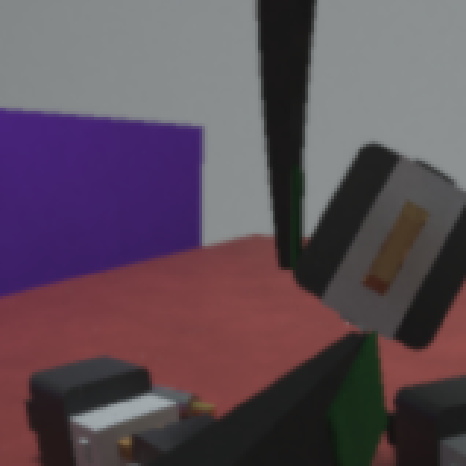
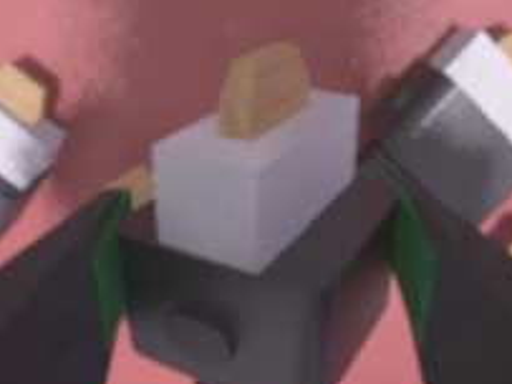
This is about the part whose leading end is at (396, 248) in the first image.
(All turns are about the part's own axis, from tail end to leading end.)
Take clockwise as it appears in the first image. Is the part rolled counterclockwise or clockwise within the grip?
Clockwise
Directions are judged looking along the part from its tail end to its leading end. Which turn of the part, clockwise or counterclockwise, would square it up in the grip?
Clockwise
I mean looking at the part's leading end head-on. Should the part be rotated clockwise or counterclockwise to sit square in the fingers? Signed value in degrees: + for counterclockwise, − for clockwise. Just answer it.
29
